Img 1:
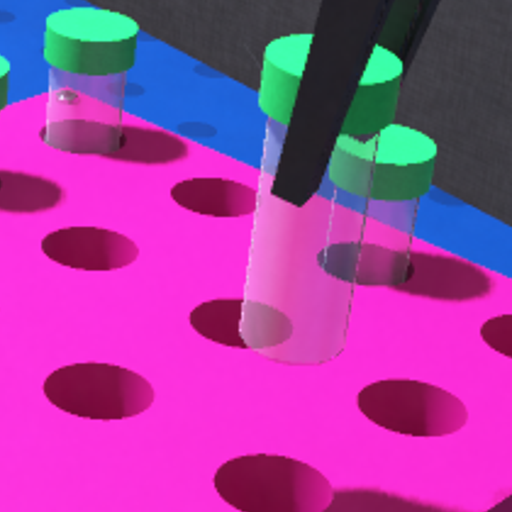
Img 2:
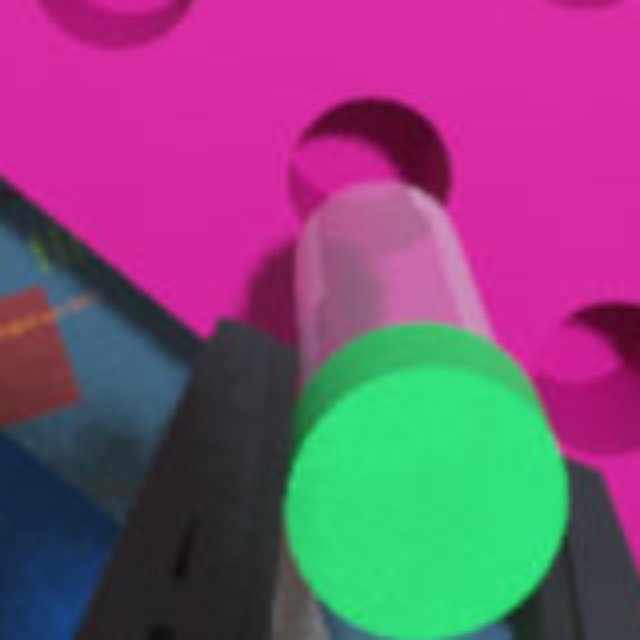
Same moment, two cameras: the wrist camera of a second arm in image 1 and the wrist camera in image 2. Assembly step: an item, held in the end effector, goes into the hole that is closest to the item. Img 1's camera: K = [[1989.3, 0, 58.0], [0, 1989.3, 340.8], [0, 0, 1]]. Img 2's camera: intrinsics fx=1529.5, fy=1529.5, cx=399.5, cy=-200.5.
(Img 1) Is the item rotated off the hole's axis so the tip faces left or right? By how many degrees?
0°
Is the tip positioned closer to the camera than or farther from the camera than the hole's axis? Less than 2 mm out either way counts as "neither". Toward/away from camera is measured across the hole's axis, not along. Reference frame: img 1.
neither
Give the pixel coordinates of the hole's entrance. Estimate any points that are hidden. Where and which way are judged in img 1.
(273, 486)
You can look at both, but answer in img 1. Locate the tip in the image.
(291, 342)
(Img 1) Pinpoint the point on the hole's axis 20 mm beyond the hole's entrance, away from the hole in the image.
(290, 371)
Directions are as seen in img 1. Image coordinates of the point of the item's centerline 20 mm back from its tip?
(310, 216)
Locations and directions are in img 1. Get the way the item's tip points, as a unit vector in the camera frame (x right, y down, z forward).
[-0.07, 0.87, 0.48]
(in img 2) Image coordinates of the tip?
(377, 258)
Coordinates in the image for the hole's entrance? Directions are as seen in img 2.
(370, 177)
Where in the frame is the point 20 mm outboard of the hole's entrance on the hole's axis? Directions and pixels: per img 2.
(384, 243)
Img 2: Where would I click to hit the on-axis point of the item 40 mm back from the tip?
(422, 480)
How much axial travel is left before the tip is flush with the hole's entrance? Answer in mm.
25.3 mm
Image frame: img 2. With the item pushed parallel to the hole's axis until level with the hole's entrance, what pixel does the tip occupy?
(360, 172)
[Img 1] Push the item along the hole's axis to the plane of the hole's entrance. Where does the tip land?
(269, 489)
